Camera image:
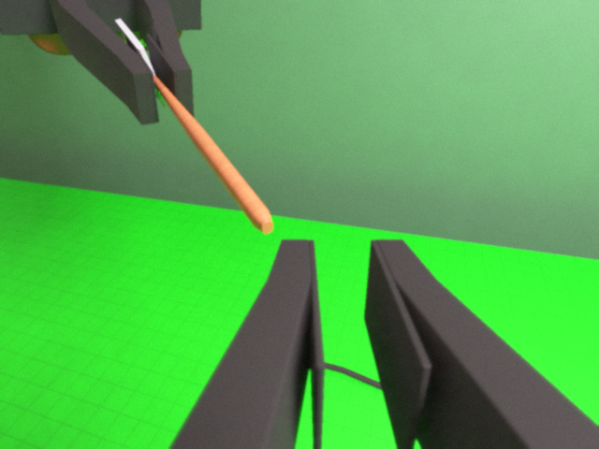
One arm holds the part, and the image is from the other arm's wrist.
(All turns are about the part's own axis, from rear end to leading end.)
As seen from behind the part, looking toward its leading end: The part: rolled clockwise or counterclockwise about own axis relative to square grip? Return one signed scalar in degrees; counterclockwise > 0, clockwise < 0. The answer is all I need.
-16
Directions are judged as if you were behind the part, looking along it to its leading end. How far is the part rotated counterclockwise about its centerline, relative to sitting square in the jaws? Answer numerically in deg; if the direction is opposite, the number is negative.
-16
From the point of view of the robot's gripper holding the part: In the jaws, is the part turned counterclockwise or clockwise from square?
clockwise
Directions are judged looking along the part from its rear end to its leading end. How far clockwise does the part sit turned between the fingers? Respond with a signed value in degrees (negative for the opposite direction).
16
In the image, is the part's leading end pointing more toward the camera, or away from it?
toward
